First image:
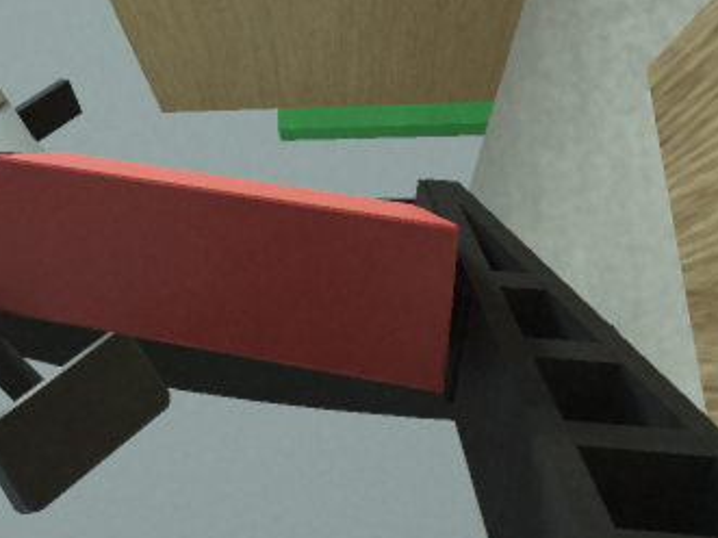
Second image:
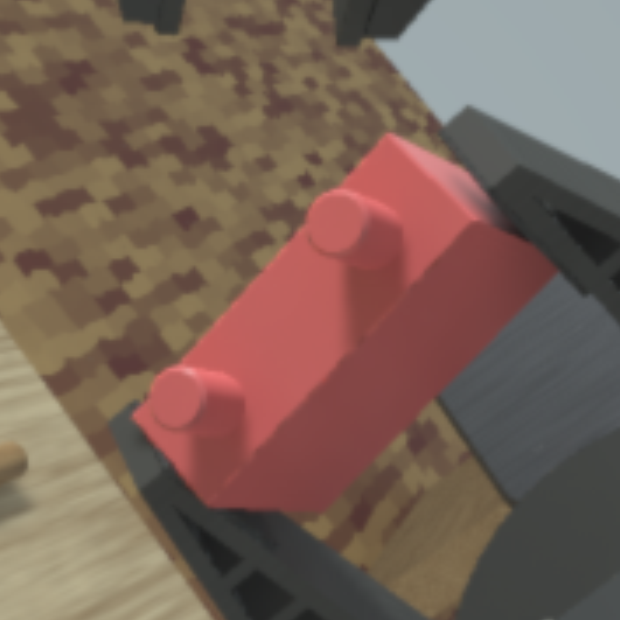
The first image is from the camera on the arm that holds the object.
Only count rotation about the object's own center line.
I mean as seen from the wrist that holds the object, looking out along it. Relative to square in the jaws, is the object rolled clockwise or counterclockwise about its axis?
Clockwise
